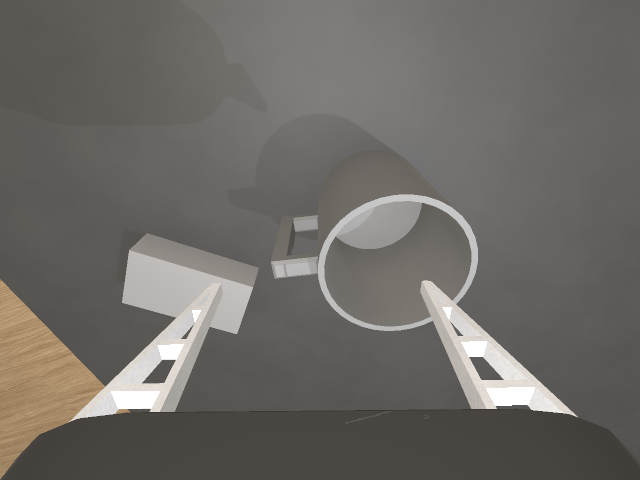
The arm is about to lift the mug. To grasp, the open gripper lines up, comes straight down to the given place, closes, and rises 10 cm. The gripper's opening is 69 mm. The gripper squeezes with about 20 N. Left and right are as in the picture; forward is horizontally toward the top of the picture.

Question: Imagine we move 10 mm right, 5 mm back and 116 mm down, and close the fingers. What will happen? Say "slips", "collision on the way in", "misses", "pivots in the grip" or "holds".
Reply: pivots in the grip

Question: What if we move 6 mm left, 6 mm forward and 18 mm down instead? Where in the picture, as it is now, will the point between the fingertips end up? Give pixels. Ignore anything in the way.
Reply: (306, 247)

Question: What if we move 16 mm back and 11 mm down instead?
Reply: (321, 305)

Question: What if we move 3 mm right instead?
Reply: (331, 287)

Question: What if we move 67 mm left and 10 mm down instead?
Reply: (142, 271)
